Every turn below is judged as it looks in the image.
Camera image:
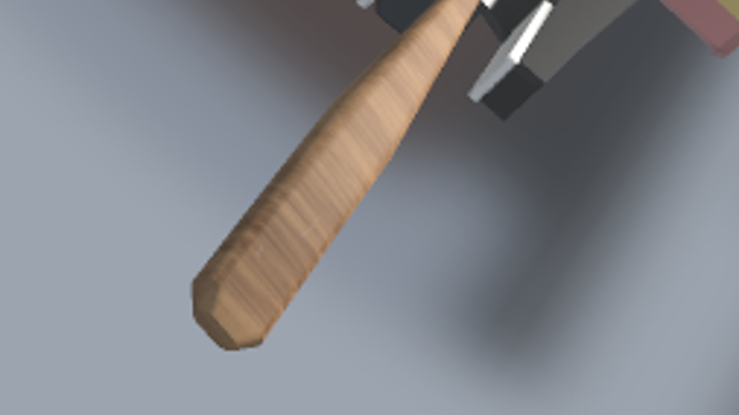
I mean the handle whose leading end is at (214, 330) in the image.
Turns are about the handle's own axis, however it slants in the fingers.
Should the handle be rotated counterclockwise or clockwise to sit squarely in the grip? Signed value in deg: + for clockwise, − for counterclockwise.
-18

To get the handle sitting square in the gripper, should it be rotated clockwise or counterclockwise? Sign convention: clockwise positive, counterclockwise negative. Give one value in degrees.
-18
